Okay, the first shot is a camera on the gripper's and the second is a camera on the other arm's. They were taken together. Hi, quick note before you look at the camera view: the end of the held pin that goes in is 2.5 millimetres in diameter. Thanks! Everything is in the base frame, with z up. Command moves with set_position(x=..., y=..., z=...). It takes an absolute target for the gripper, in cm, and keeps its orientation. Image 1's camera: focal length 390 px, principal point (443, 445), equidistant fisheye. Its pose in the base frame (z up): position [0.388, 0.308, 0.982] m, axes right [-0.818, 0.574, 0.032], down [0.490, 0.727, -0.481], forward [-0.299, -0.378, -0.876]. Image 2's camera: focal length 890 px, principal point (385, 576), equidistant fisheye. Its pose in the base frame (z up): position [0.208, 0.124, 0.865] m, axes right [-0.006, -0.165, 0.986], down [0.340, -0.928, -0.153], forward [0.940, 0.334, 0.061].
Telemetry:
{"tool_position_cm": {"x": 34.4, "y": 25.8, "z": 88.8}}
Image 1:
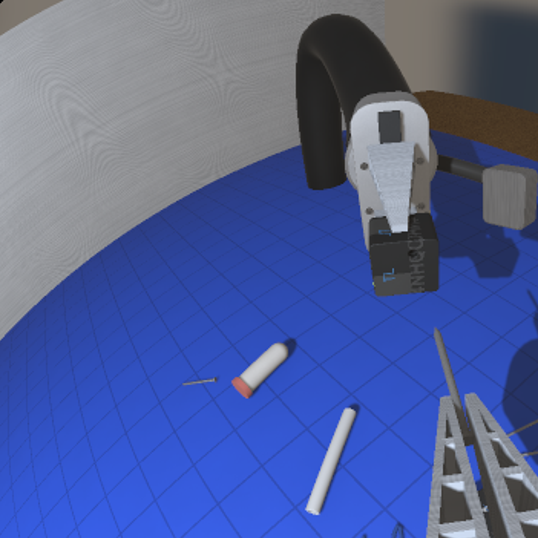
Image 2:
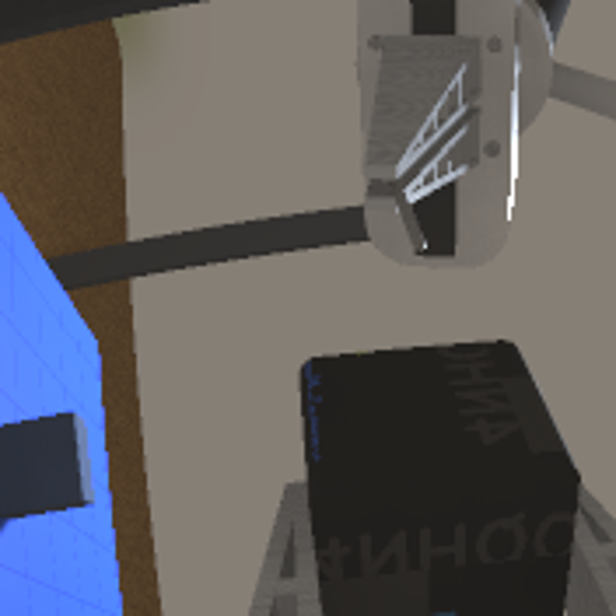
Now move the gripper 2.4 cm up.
set_position(x=34.4, y=25.8, z=91.2)
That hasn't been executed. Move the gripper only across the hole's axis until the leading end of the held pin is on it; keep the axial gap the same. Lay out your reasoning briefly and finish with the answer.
Now at {"x": 34.4, "y": 25.8, "z": 88.8}
Move by {"x": 0.3, "y": -0.1, "z": -0.1}
x: 34.4 + 0.3 = 34.7
y: 25.8 - 0.1 = 25.7
z: 88.8 - 0.1 = 88.7
So: set_position(x=34.7, y=25.7, z=88.7)
